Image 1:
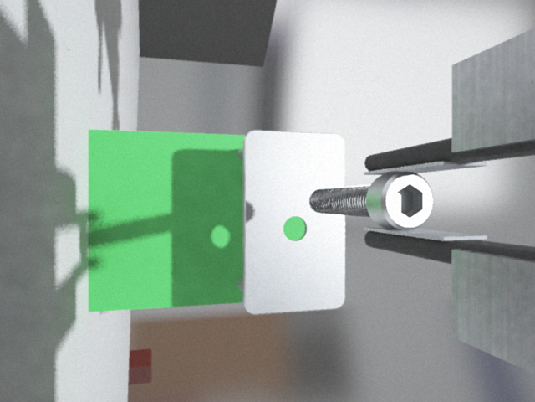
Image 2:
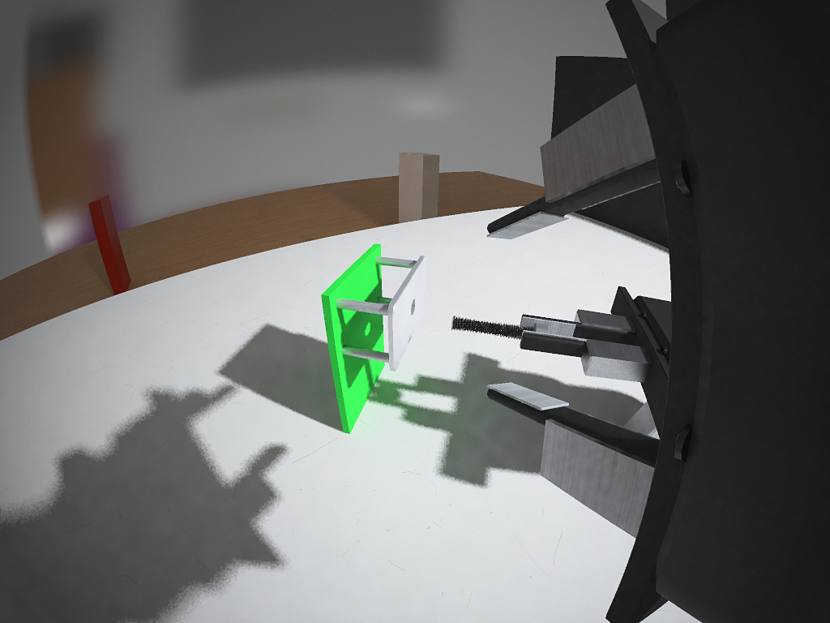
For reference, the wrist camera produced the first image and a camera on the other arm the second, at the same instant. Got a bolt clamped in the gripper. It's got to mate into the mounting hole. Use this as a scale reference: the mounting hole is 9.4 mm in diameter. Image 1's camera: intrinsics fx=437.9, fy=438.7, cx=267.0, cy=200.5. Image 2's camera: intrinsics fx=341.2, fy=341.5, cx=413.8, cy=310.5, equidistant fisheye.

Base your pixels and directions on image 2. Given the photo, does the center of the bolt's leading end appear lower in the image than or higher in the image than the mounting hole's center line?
Lower
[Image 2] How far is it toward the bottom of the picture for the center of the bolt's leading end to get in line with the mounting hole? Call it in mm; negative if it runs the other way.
-5.1
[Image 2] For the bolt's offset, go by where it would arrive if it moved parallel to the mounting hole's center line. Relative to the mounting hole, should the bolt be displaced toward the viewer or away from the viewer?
Away from the viewer
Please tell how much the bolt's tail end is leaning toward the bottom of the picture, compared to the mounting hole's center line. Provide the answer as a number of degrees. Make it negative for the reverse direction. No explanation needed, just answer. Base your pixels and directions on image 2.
0
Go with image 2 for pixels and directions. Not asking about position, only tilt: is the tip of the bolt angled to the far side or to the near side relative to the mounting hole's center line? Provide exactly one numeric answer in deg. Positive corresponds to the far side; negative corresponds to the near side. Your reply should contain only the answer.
0
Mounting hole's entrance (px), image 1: (295,228)
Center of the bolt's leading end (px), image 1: (319,201)
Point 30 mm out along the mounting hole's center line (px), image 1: (326,234)
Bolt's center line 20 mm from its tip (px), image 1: (347,201)
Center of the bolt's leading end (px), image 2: (452,322)
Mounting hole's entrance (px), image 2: (413,307)
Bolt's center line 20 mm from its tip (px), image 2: (490,328)
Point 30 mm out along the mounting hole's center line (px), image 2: (466,315)
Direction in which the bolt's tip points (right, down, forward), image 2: [-0.97, -0.14, 0.20]
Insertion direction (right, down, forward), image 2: [-0.97, -0.14, 0.20]
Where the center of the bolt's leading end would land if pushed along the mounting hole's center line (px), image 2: (408,316)
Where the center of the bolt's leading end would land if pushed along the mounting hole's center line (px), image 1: (296,201)
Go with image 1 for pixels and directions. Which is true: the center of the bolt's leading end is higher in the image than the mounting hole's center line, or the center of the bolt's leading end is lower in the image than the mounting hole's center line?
Higher
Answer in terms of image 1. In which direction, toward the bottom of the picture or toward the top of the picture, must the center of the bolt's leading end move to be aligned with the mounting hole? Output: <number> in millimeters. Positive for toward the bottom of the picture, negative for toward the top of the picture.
10.2
